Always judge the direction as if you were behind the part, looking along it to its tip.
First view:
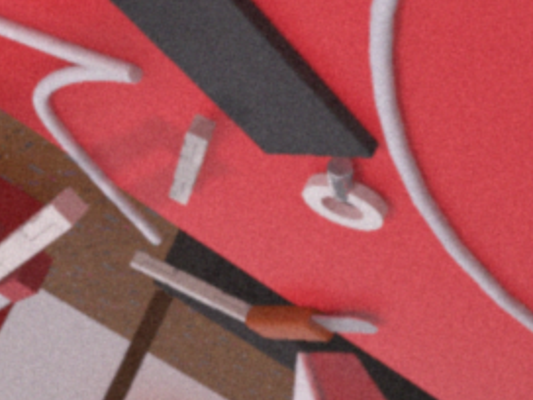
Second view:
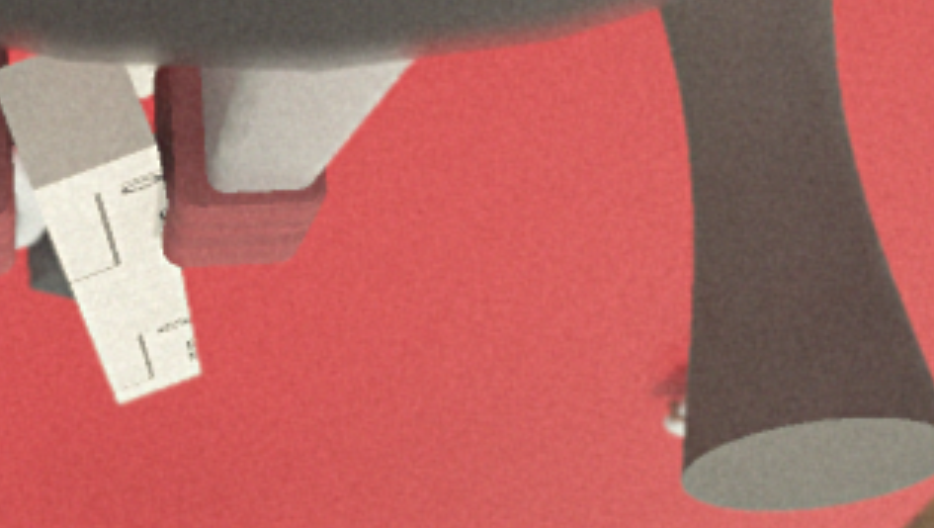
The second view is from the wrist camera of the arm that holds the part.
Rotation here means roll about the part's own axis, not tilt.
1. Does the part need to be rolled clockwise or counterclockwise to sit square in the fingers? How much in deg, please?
17° clockwise
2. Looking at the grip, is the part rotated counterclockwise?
Yes
